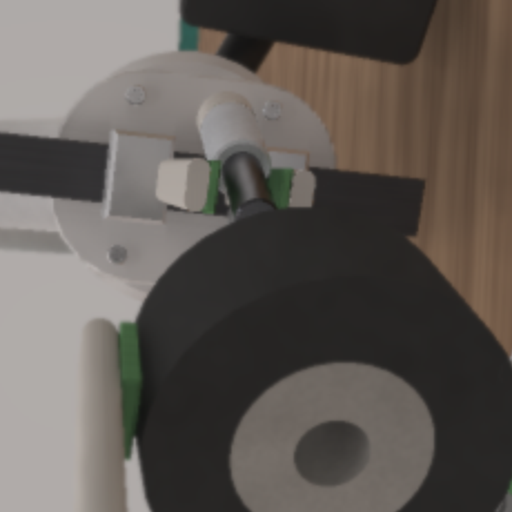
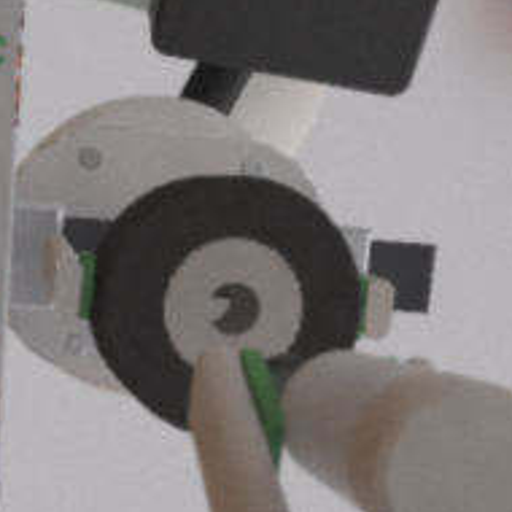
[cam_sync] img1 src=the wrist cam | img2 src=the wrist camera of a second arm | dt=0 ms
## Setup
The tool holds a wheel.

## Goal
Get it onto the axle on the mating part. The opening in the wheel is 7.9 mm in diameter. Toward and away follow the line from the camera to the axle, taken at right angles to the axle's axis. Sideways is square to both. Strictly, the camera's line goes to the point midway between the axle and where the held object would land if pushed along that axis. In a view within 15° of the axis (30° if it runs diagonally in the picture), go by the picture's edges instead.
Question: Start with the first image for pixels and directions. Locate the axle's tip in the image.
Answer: [257, 220]
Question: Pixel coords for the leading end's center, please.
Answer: [290, 361]
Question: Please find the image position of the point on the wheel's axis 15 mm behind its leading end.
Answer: [319, 424]
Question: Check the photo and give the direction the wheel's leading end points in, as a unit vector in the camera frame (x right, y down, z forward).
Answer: [-0.03, -0.44, 0.89]
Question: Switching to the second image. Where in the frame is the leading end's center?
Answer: [233, 309]
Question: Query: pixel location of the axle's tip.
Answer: [284, 389]
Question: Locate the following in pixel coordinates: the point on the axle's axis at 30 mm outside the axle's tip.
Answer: [235, 366]
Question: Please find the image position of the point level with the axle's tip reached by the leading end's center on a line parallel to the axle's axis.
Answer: [333, 331]
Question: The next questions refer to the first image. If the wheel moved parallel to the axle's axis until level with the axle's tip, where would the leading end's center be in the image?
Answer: [236, 182]
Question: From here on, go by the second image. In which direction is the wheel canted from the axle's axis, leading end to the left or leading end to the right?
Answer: Right
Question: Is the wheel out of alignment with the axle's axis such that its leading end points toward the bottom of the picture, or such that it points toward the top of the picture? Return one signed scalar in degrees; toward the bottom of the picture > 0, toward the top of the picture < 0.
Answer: +3
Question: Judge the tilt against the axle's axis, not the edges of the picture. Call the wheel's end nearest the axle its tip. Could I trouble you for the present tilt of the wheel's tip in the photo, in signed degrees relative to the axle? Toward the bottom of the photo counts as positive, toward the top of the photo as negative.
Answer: +3°
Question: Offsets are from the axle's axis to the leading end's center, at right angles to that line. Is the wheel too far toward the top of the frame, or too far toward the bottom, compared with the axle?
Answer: Too far toward the top
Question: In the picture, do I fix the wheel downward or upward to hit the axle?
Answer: Fix it downward in the picture.
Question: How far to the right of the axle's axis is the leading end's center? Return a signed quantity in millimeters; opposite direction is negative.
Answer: +5.1
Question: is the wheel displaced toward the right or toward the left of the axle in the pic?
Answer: toward the right
